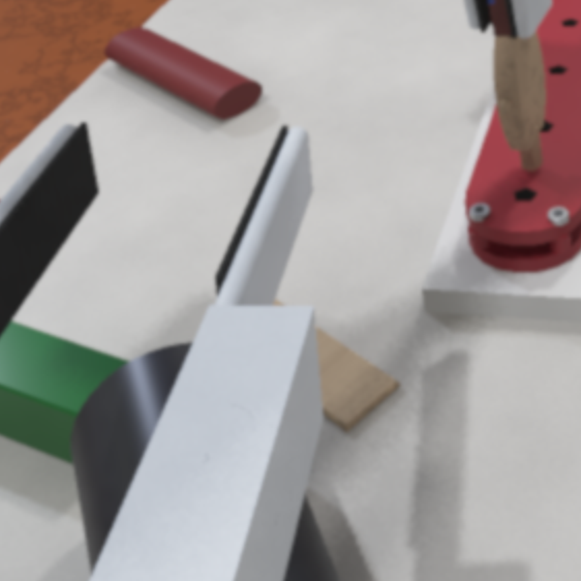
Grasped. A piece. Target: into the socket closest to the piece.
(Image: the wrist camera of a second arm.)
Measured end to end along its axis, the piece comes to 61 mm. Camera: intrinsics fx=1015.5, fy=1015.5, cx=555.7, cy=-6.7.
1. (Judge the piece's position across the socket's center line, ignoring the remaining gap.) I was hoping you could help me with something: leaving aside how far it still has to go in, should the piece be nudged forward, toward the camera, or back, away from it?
forward
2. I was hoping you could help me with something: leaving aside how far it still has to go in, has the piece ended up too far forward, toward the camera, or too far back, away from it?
back
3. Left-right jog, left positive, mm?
2 mm
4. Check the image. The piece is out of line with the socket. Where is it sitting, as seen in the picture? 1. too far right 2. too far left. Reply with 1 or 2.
1
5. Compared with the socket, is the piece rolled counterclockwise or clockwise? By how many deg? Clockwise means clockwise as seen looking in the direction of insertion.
Unclear from this view: probably between 14.0° clockwise and 20.0° counterclockwise. I'd look again from closer, or from another side.
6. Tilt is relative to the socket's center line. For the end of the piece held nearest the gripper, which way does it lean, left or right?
left
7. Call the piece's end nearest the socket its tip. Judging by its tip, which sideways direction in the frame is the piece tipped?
Right
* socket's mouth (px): (525, 195)
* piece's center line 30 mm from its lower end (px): (517, 62)
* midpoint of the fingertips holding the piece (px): (511, 16)
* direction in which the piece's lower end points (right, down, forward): [0.10, 0.90, 0.43]
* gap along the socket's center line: 2 mm
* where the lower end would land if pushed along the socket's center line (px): (532, 169)
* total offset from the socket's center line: 10 mm
